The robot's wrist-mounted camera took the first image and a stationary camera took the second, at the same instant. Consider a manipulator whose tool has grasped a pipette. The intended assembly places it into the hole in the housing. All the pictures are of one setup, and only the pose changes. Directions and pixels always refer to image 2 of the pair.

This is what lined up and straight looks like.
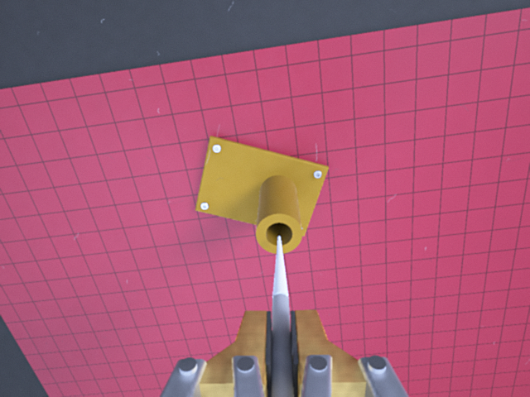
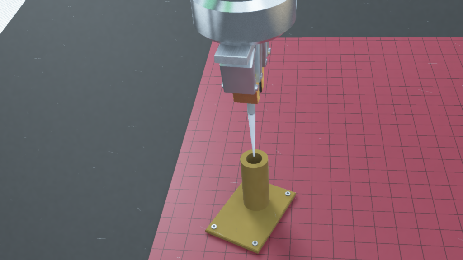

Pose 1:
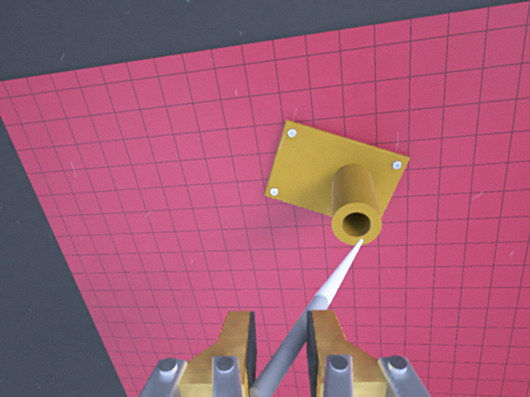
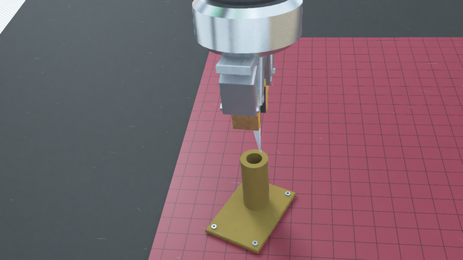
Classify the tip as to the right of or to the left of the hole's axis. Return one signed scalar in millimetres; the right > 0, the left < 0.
5
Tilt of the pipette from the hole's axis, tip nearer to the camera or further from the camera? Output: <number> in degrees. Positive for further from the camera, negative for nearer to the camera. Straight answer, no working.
22.3
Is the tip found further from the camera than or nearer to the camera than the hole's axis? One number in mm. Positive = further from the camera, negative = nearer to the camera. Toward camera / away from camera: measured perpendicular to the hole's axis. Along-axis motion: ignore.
1
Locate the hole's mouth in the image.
(254, 158)

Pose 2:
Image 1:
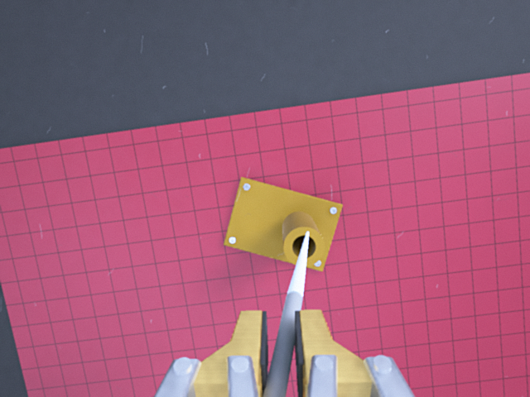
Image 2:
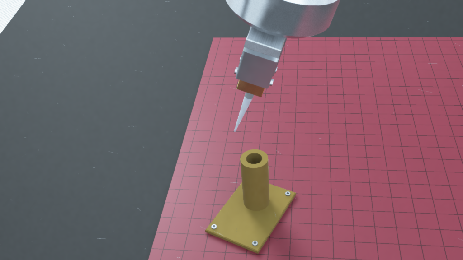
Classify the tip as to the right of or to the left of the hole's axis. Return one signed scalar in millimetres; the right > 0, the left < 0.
-14
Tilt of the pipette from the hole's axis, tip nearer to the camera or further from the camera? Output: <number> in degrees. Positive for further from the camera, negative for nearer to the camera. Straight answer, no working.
16.4
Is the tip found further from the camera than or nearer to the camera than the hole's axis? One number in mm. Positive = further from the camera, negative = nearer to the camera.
4
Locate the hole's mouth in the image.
(254, 158)

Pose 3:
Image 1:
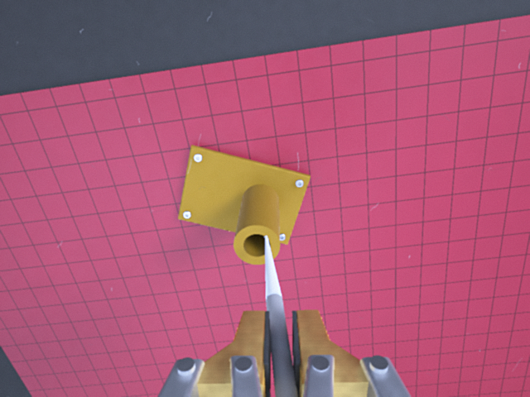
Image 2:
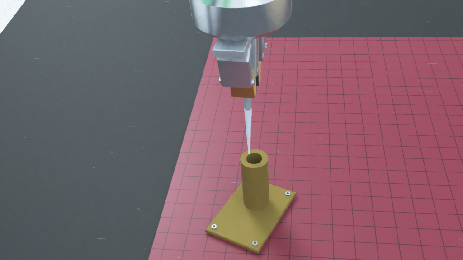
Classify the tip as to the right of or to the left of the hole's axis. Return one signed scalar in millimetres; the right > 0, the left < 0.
-4
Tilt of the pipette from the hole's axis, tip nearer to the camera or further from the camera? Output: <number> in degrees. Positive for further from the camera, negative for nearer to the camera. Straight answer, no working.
-4.8
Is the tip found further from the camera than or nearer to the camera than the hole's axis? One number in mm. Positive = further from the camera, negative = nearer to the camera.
6
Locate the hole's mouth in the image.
(254, 158)
